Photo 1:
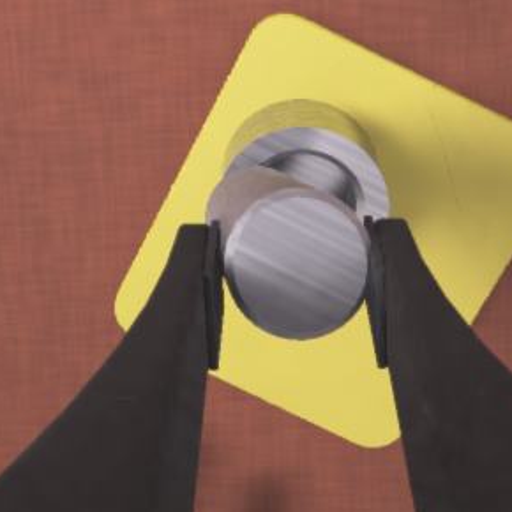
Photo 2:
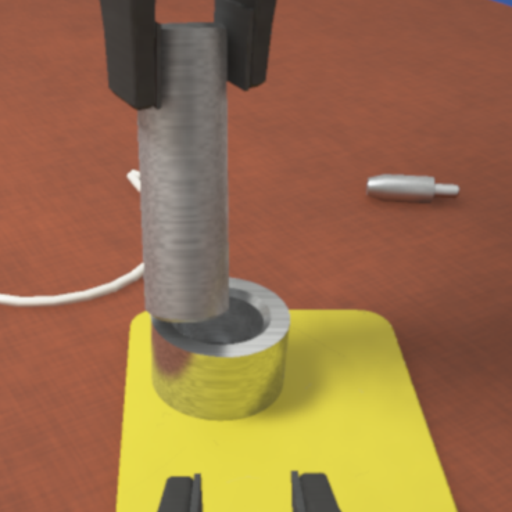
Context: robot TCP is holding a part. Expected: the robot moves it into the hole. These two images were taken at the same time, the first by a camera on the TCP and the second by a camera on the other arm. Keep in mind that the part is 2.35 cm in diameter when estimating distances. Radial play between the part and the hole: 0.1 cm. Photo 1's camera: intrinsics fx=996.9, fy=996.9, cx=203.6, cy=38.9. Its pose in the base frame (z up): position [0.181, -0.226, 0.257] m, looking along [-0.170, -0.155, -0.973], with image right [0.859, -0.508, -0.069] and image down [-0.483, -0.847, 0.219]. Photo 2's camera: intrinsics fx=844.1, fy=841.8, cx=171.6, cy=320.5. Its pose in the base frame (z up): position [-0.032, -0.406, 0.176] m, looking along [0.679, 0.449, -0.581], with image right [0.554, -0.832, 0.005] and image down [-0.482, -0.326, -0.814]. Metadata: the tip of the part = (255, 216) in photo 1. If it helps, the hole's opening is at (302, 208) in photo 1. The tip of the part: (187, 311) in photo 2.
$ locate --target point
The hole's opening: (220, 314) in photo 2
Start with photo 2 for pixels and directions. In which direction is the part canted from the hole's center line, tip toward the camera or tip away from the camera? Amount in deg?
18° toward
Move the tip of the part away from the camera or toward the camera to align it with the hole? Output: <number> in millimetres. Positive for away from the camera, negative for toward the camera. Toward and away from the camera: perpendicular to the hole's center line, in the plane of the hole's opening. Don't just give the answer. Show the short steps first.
Photo 2: tip at (187, 311), hole at (220, 314)
Photo 1: tip at (255, 216), hole at (302, 208)
Let g be the gap along the axis, d the offset away from photo 2's camera, and s the offset to the right in photo 2
s ≈ -9.4 mm
In photo 2 it looks 0.3 mm out along the axis: 0.82 g + 0.57 d + 0.01 s = 0.3
In photo 1 it looks 1.3 mm out along the axis: 0.38 g - 0.77 d + 0.51 s = 1.3
Solving: g = 4.5 mm, d = -5.7 mm
Answer: 5.7
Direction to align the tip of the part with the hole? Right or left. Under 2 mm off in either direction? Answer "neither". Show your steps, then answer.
Tip at (187, 311), hole at (220, 314)
Gap along the axis ≈ 4.5 mm
Pushed straight in, it lands at (187, 324)
Its miss has a component of 32.8 px left
Scale that way ≈ 3.5 px/mm
Offset = 32.8 / 3.5 = 9.4 mm
Answer: right
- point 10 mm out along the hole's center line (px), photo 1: (303, 225)
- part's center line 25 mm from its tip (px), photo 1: (266, 228)
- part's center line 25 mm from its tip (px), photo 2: (185, 223)
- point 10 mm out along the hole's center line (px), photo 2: (221, 285)
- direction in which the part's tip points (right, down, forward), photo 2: [0.03, 0.95, 0.30]
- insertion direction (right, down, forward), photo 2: [0.00, 0.81, 0.58]
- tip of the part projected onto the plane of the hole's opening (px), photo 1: (255, 209)
